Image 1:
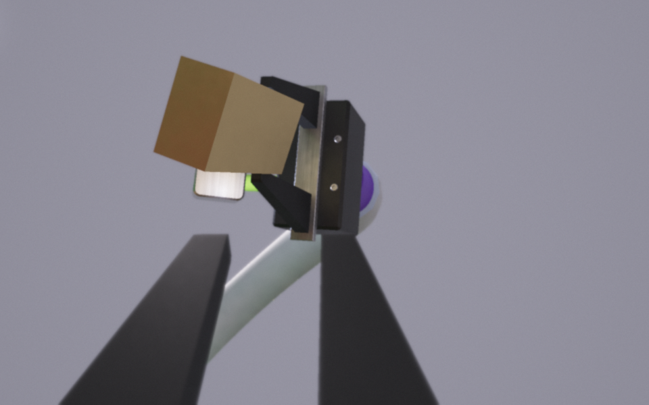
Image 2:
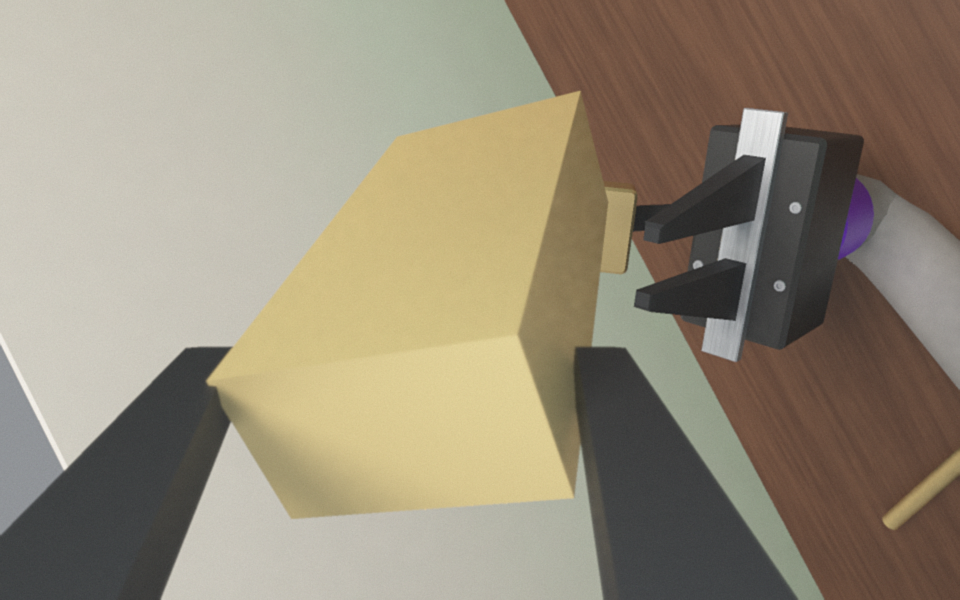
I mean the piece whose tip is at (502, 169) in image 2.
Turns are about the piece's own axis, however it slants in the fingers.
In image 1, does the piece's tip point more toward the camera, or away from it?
Toward
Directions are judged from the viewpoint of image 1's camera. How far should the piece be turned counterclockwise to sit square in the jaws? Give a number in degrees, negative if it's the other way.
18
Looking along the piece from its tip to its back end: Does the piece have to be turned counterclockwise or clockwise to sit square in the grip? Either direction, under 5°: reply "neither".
Counterclockwise
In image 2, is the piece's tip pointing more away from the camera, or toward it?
Away
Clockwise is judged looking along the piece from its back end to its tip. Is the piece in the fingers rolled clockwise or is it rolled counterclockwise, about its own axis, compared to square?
Counterclockwise
